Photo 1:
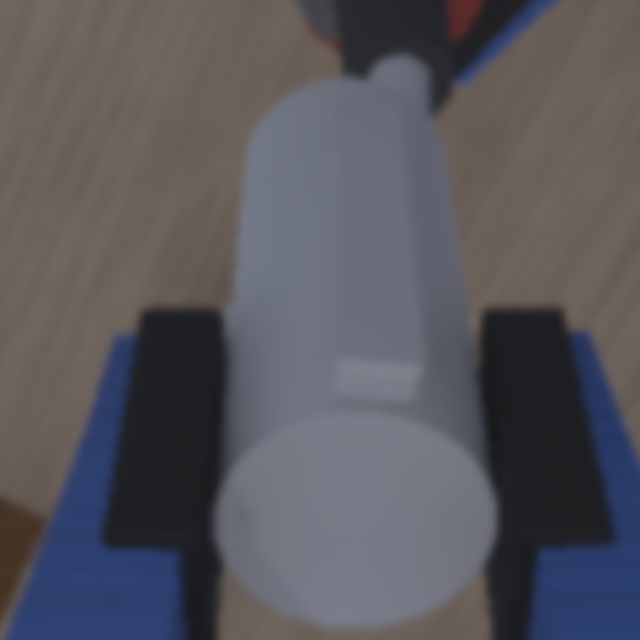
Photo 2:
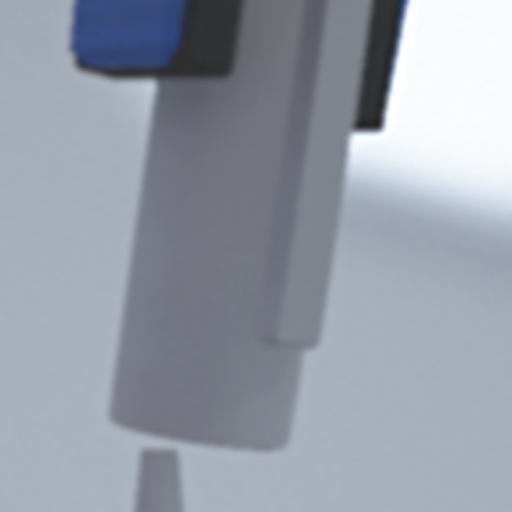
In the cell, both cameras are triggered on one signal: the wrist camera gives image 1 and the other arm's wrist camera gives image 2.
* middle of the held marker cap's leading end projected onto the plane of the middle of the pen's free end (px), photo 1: [345, 156]
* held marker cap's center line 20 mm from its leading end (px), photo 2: [233, 200]

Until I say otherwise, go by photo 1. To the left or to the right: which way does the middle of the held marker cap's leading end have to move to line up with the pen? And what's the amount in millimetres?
right, 4.9 mm

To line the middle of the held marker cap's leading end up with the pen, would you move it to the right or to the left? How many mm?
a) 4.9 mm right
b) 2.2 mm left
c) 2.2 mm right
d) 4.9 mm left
a

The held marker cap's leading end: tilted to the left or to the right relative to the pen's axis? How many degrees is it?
0°
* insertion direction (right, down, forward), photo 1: [-0.01, -0.56, 0.83]
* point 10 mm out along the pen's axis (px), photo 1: [415, 236]
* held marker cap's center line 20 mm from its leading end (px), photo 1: [349, 303]

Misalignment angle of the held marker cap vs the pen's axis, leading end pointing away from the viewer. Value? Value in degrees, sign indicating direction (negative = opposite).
10

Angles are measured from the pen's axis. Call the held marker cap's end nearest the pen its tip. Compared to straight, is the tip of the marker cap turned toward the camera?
No
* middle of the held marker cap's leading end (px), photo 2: [198, 432]
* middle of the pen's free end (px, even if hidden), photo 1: [407, 155]
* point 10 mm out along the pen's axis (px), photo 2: [159, 329]
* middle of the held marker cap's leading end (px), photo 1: [345, 168]
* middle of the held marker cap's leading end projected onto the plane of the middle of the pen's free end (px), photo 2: [198, 448]
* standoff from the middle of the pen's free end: 1.5 mm
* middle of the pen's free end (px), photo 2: [159, 450]
